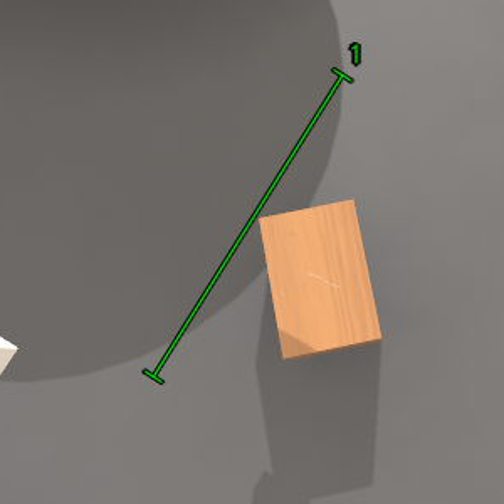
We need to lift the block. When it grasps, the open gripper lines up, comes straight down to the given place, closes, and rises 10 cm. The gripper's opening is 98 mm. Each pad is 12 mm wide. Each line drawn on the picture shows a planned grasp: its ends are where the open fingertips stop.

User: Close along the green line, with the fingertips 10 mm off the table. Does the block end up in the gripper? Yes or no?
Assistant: No
